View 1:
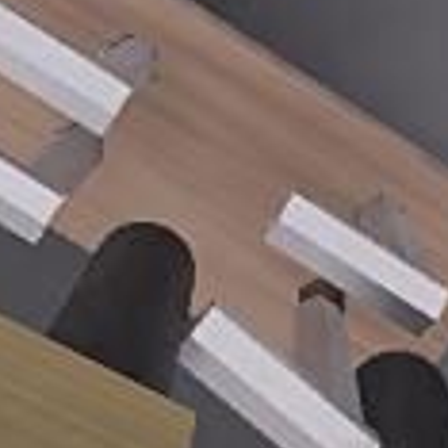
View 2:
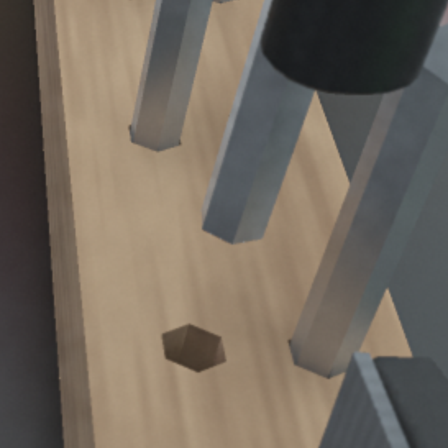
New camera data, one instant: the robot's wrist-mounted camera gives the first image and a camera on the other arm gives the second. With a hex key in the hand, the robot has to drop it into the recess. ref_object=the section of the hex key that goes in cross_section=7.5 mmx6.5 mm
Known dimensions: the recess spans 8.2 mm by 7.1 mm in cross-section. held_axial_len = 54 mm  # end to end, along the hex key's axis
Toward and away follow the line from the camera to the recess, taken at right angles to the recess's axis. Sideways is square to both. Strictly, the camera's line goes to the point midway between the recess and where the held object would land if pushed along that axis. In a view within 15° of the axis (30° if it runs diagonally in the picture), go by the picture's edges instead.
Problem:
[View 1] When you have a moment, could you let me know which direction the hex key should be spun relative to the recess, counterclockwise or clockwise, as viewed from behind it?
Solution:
Counterclockwise
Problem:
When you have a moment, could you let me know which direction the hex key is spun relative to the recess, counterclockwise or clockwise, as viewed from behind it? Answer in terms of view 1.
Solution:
Clockwise
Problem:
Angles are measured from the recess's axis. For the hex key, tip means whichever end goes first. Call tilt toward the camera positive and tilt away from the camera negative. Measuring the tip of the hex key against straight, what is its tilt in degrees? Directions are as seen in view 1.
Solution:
-3°
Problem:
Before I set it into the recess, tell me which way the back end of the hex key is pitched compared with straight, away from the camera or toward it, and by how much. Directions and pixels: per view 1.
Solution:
Toward the camera by 3°
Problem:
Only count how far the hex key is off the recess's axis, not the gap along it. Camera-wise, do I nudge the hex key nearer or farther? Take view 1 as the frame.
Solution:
farther
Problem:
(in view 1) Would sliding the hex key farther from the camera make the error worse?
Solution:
No
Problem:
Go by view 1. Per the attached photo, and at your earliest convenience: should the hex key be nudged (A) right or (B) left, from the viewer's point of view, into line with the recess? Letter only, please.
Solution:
A
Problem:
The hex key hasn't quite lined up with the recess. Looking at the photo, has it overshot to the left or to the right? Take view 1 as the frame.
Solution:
It has overshot to the left.
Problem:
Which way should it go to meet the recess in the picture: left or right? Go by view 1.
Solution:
Right
